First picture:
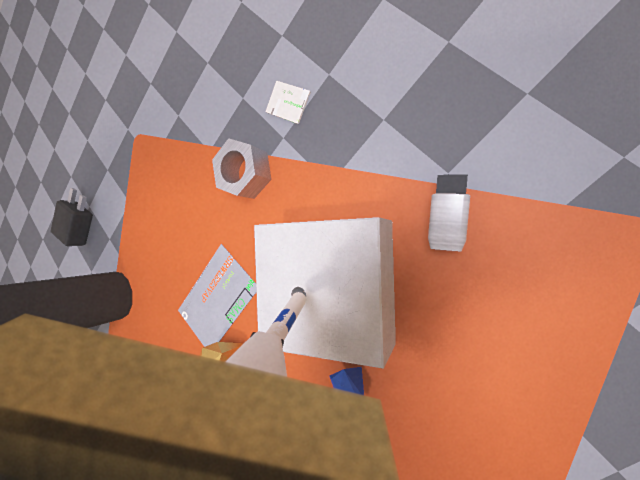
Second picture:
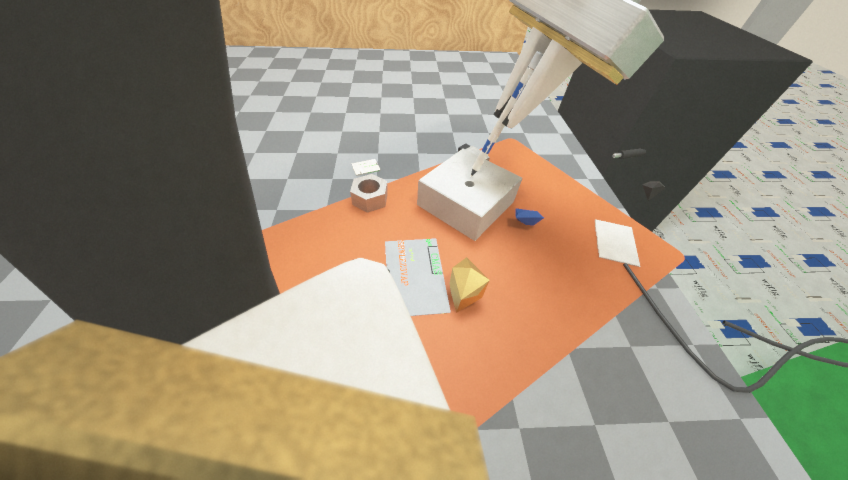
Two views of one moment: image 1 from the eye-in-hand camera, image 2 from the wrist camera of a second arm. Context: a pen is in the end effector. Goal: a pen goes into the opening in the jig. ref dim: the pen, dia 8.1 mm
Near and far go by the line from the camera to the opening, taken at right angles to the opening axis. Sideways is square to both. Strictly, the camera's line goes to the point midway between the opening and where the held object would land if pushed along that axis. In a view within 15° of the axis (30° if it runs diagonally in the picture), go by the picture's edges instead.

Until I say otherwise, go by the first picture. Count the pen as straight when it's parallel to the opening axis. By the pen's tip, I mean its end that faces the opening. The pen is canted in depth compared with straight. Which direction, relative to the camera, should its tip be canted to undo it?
Toward the camera
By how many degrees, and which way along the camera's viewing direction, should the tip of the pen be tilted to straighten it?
10° toward the camera
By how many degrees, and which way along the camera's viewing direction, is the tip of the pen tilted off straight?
10° away from the camera
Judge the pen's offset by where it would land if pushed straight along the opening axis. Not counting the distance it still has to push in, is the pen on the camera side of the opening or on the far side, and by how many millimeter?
On the camera side, 6.8 mm.
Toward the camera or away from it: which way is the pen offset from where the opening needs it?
Toward
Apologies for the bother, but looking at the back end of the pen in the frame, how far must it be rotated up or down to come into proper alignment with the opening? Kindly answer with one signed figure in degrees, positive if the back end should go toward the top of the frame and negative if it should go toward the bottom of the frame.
+15°
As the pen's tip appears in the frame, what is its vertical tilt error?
Tip tilted up
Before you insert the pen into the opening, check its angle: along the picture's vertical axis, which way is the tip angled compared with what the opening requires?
Up
